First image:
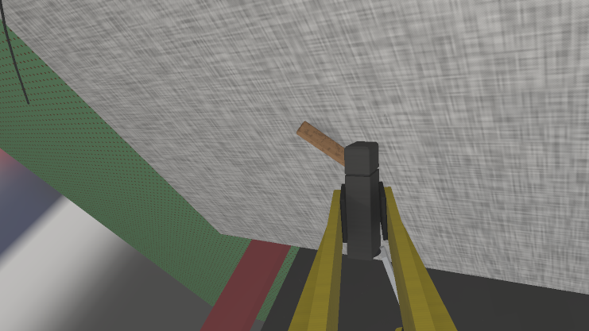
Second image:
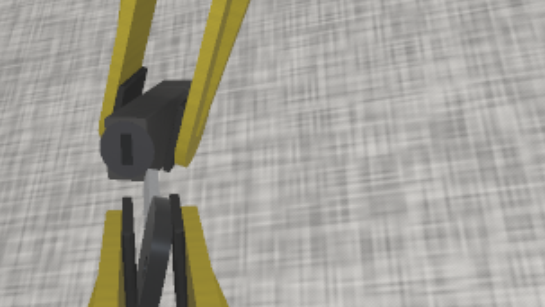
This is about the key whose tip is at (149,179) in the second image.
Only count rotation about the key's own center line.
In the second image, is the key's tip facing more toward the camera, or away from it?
away

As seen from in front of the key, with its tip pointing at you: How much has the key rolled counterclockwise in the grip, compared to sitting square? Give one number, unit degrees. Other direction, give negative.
14

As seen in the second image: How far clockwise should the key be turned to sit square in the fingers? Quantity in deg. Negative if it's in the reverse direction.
-14

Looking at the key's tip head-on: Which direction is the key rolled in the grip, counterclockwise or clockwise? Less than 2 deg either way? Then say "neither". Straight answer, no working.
counterclockwise
